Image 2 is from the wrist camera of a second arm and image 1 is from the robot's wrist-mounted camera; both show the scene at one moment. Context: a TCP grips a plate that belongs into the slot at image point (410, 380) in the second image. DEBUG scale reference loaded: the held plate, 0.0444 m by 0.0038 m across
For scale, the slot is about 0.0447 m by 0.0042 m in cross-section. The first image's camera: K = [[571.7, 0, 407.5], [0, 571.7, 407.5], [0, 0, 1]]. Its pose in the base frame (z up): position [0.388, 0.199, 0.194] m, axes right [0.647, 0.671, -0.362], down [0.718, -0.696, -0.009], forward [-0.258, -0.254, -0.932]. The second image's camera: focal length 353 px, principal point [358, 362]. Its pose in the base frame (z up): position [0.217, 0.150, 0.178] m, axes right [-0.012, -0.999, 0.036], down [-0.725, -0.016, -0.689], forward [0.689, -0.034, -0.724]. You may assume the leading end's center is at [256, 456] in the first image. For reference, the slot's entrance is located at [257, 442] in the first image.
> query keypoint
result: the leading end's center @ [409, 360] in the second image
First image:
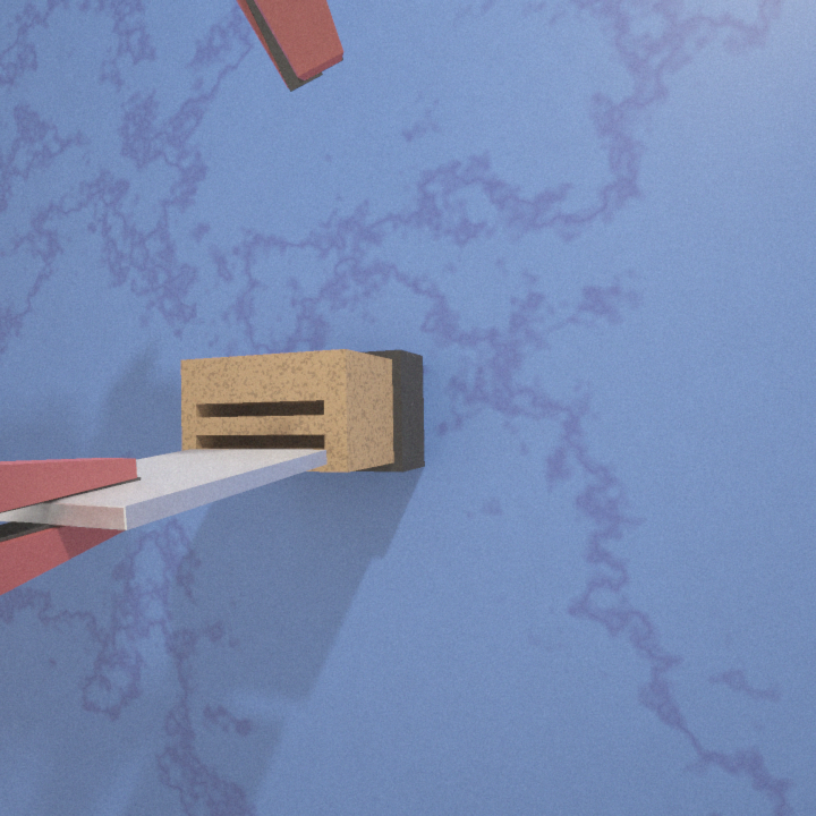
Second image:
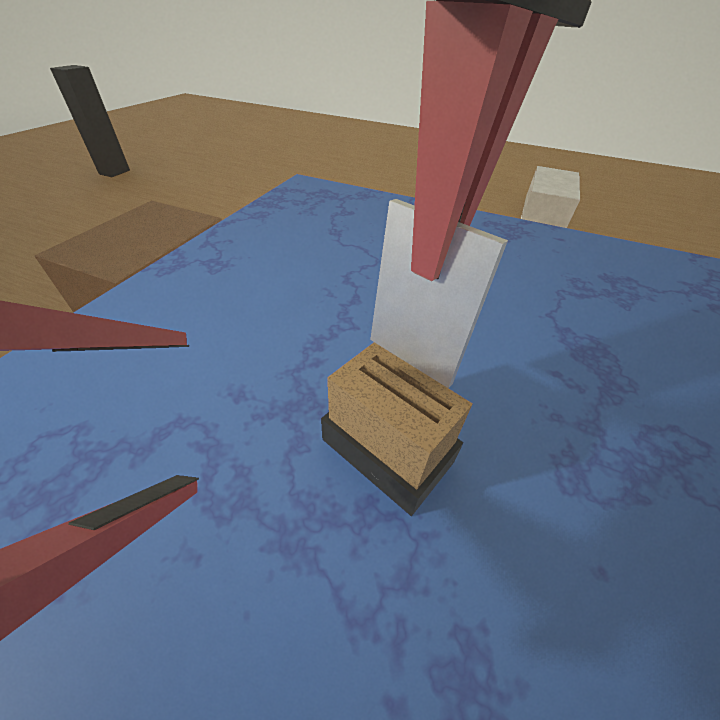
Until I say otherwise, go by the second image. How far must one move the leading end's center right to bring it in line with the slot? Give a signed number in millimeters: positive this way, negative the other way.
2.6

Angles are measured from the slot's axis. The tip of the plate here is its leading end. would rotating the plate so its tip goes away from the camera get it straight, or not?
yes

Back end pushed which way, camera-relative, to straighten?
Toward the camera.

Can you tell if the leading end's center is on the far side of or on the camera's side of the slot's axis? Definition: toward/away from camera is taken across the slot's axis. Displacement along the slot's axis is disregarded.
Far side

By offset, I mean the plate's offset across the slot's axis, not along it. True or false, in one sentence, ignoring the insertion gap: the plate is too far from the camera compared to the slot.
True, it is too far from the camera.

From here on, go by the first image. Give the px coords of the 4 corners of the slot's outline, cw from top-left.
[196, 435], [324, 434], [324, 449], [196, 448]

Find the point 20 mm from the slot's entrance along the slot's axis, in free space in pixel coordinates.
[210, 445]

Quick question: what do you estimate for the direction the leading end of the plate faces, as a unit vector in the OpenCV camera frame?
[0.35, -0.07, 0.93]

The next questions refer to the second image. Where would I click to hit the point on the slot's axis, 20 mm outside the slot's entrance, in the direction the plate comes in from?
[417, 349]

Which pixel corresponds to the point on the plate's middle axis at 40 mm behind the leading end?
[428, 284]

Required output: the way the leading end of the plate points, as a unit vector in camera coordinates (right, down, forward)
[-0.08, 0.73, 0.68]

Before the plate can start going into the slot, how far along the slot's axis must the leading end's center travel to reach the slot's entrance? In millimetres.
7.1 mm

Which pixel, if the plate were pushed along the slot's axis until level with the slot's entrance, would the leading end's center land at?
[407, 371]

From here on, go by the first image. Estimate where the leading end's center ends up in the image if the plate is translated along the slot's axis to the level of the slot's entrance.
[271, 454]

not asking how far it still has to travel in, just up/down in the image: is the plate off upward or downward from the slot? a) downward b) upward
a
